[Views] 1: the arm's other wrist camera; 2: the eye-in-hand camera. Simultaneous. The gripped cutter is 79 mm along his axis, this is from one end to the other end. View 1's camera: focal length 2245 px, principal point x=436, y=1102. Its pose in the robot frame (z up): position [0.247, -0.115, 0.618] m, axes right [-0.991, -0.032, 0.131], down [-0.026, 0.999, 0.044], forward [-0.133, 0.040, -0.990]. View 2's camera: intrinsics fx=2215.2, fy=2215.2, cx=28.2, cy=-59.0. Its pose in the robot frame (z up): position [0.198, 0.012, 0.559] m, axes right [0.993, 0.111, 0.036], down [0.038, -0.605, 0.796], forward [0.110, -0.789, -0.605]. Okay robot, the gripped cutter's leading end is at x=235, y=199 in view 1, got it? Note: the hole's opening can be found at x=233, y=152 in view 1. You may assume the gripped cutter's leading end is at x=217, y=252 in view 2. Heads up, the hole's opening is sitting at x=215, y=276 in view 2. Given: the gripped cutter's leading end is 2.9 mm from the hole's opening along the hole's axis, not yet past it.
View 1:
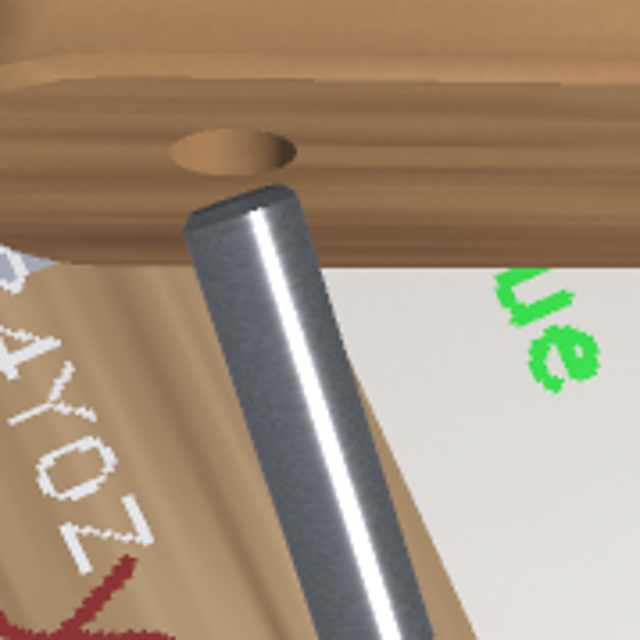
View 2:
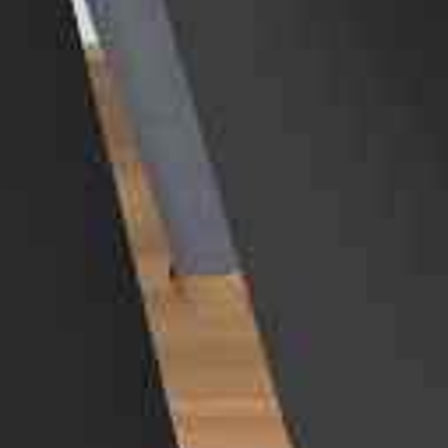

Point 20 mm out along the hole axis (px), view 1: x=245, y=437
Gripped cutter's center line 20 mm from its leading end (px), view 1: x=322, y=471
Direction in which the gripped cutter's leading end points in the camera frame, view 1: [-0.29, -0.85, -0.44]
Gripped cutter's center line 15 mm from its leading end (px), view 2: x=178, y=132
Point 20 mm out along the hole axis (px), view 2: x=239, y=168
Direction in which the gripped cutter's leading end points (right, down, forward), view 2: [0.28, 0.82, 0.50]
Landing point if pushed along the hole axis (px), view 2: x=214, y=267
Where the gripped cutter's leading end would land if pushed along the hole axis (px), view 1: x=233, y=158
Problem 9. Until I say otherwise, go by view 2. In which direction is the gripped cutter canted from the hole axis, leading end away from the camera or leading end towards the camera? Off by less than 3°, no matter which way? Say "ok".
Towards
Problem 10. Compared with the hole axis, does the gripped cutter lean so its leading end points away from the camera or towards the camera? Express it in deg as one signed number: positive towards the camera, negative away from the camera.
16
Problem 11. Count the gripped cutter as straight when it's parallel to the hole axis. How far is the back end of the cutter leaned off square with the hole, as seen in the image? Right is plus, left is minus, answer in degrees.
-23°
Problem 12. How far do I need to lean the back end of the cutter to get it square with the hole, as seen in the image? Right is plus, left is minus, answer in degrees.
23°
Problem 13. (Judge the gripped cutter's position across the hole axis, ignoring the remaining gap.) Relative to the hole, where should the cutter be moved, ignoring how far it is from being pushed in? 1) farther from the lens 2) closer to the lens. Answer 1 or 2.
2
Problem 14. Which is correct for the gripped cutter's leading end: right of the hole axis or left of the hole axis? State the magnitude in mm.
0.3 mm left
